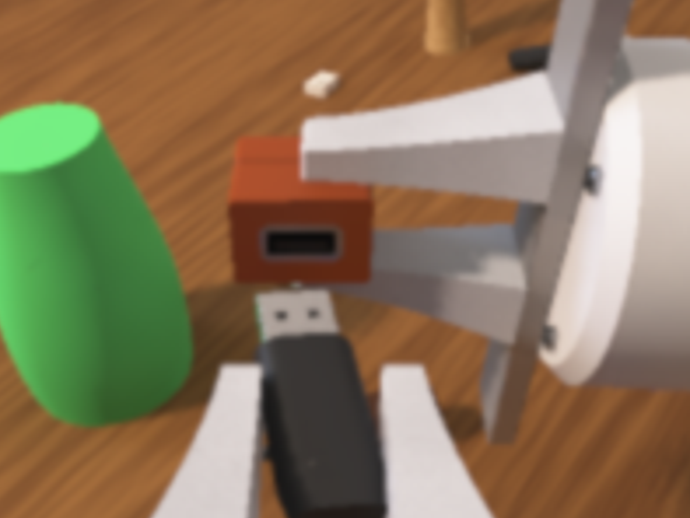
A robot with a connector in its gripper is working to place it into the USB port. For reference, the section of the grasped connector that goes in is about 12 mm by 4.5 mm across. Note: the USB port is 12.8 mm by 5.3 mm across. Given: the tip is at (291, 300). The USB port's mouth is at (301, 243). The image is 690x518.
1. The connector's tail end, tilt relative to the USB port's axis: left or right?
Right
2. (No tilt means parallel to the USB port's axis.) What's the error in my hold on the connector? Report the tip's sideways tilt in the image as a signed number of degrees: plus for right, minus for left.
-10°
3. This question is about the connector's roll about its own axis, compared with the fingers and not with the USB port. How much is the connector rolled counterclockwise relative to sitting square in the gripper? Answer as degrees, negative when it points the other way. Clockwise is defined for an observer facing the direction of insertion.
-5
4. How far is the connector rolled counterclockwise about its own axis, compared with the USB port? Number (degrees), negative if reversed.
-4
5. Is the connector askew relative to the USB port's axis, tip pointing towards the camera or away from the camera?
Towards
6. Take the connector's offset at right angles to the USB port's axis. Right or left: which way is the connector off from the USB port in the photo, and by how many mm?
Left, 1.4 mm
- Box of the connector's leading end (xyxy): [255, 288, 327, 312]
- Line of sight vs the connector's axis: 44°
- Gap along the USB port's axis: 15.9 mm
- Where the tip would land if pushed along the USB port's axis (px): (293, 246)
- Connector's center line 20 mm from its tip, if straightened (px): (287, 382)
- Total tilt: 11°
